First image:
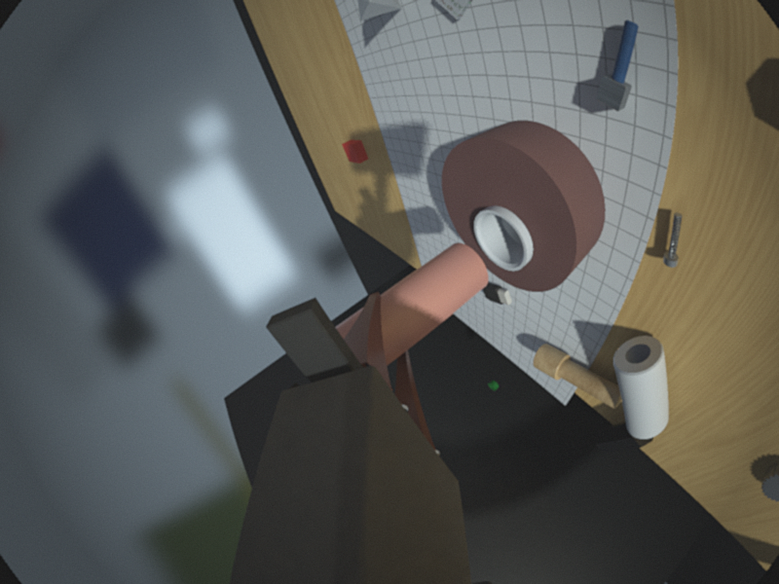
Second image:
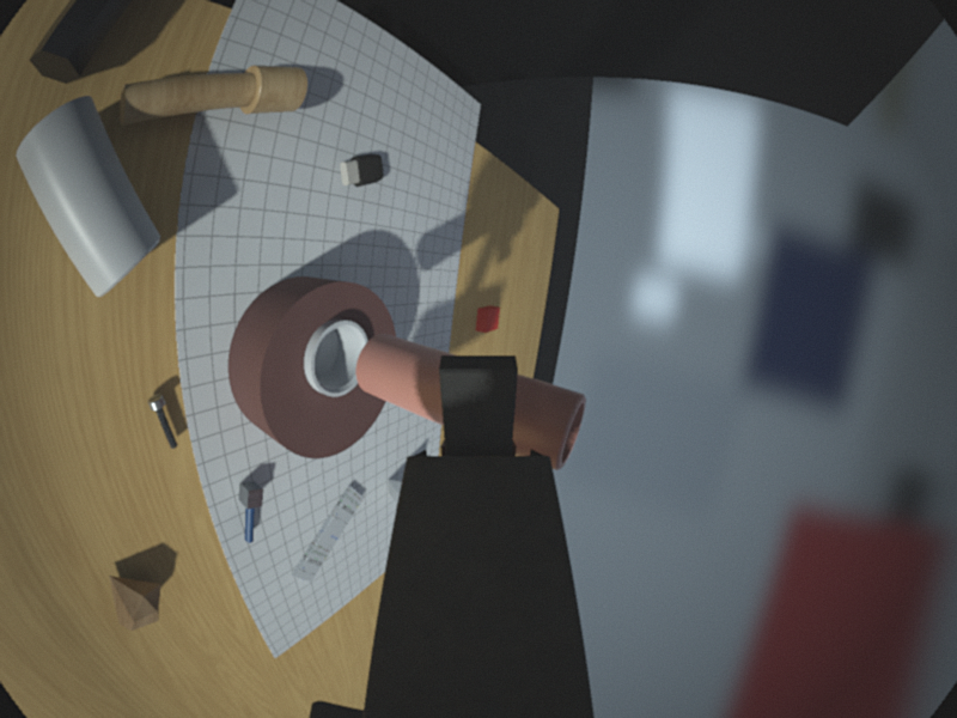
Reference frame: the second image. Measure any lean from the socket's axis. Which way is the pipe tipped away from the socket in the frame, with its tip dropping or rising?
rising
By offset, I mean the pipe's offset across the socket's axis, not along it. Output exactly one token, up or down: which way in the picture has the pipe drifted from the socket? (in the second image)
up
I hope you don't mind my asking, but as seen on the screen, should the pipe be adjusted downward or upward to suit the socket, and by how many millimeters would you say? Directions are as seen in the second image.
Downward, 4.2 mm
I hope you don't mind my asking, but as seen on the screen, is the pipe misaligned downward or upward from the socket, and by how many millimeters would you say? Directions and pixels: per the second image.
Upward, 4.2 mm
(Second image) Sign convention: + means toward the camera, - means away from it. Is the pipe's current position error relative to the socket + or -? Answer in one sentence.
The error is -.
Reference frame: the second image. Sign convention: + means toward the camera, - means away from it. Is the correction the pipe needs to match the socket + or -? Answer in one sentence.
The correction is +.
